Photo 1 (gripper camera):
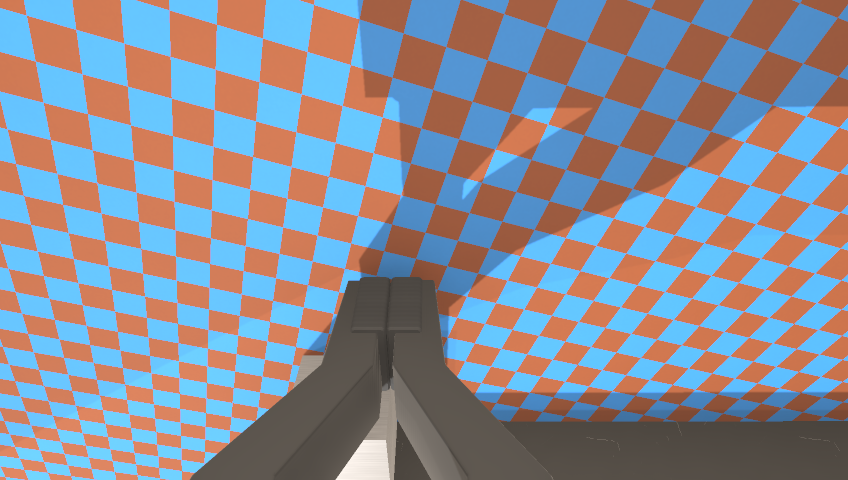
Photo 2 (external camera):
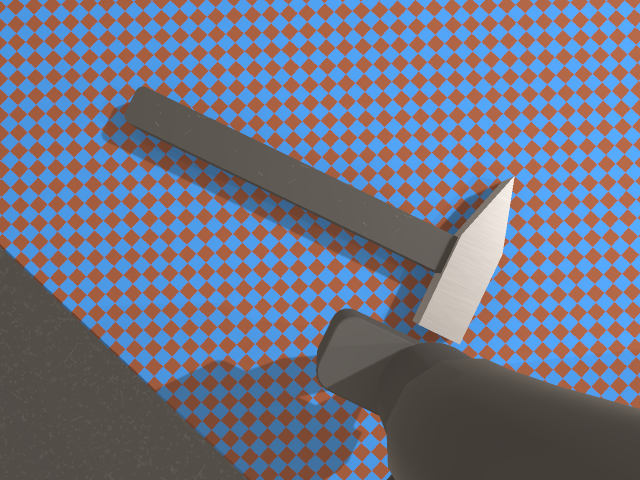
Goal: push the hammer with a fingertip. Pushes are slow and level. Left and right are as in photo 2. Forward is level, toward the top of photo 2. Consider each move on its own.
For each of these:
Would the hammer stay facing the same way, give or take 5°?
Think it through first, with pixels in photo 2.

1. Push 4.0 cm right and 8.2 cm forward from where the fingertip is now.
Center of mass: (443, 259)
Path: (395, 354) to (451, 236)
The line of the push goes through the center of mass.
That leaves almost no lever to turn it.
Answer: Yes

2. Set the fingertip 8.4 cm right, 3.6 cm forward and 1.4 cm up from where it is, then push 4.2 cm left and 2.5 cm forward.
Center of mass: (443, 259)
Path: (522, 303) to (460, 266)
Looking along the push, its line passes 0.1 cm right of the center of mass.
That leaves almost no lever to turn it.
Answer: Yes

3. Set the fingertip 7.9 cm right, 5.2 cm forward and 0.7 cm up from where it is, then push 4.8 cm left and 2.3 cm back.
Center of mass: (443, 259)
Path: (510, 279) to (440, 313)
Looking along the push, its line passes 3.3 cm left of the center of mass.
Pushing on the left turns it clockwise.
Answer: No

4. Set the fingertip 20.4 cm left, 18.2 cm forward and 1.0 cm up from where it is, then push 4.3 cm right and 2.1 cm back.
Center of mass: (443, 259)
Path: (100, 91) to (162, 121)
Looking along the push, its line passes 0.1 cm left of the center of mass.
That leaves almost no lever to turn it.
Answer: Yes

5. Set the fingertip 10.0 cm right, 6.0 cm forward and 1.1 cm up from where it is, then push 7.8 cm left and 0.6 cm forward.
Center of mass: (443, 259)
Path: (543, 267) to (428, 258)
The line of the push goes through the center of mass.
That leaves almost no lever to turn it.
Answer: Yes

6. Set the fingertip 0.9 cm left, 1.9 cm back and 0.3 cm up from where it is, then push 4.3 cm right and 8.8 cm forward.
Center of mass: (443, 259)
Path: (382, 382) to (444, 253)
The line of the push goes through the center of mass.
That leaves almost no lever to turn it.
Answer: Yes
